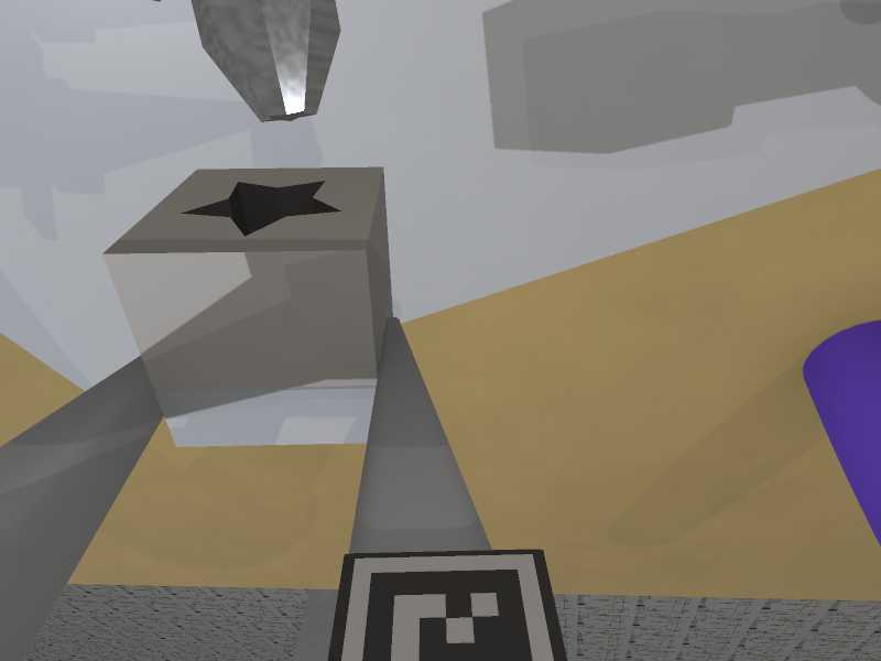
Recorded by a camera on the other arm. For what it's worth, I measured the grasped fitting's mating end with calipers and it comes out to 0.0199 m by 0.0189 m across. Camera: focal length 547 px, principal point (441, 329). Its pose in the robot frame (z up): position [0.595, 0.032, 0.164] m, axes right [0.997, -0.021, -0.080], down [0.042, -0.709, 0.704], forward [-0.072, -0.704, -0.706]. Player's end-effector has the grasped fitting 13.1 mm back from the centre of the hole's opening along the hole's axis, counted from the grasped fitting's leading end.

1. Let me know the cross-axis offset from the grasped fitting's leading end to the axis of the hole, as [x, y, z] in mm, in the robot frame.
[-5.6, 0.0, 0.0]

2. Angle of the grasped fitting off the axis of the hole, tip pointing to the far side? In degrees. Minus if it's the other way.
-21

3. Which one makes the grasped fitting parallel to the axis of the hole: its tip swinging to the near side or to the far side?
far side

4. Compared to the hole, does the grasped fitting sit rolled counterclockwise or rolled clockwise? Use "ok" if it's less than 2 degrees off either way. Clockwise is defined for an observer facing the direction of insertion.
clockwise

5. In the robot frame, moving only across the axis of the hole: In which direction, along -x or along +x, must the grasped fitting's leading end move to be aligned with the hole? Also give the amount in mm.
5.6 mm -x

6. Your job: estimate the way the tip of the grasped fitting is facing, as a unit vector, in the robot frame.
[0.18, -0.86, 0.48]

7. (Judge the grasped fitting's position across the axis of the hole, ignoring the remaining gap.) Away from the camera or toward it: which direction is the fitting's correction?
Away from the camera.

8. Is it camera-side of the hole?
Yes.

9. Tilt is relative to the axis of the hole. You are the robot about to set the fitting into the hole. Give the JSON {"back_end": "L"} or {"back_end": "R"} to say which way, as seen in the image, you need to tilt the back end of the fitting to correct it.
{"back_end": "R"}

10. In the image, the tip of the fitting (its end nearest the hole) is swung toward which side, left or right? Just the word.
right
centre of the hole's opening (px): (267, 202)
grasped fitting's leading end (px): (288, 117)
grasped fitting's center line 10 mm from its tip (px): (272, 42)
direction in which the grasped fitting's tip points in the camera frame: [0.16, 0.96, 0.25]
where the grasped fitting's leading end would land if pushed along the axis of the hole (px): (301, 203)
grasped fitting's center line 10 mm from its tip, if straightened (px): (276, 39)
